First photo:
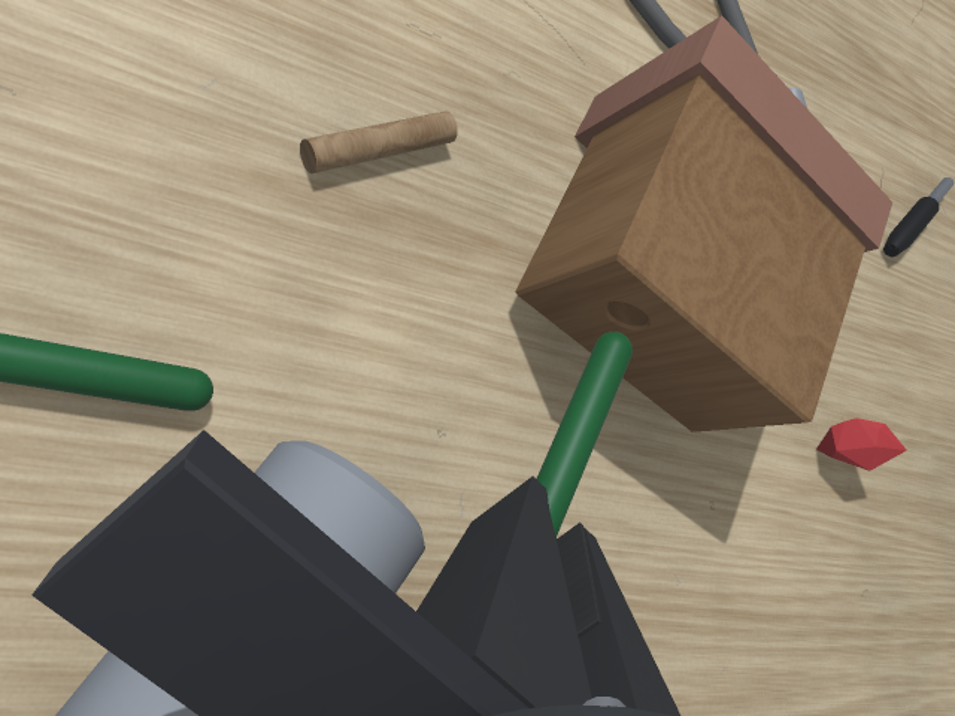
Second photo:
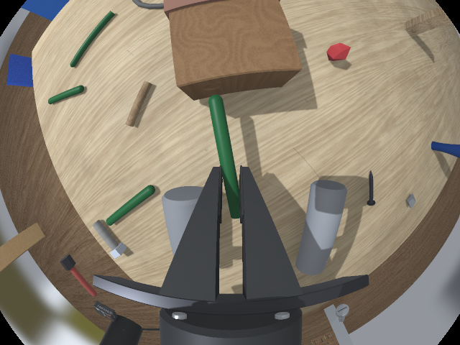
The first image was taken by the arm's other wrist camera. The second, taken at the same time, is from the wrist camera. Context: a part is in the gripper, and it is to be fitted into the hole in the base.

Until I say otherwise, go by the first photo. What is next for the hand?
It's lined up and straight, so slide it straight in.
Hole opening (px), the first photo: [626, 316]
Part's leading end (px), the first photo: [619, 335]
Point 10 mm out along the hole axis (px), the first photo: [609, 356]
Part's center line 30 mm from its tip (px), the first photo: [564, 464]
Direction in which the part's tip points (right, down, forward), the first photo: [0.41, -0.83, 0.38]
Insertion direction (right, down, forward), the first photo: [0.41, -0.83, 0.38]
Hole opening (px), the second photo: [212, 87]
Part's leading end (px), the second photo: [214, 95]
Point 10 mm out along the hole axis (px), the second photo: [215, 104]
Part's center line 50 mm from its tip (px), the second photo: [231, 186]
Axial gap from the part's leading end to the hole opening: 4.6 mm
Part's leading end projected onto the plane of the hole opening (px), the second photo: [213, 86]
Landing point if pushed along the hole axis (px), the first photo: [627, 317]
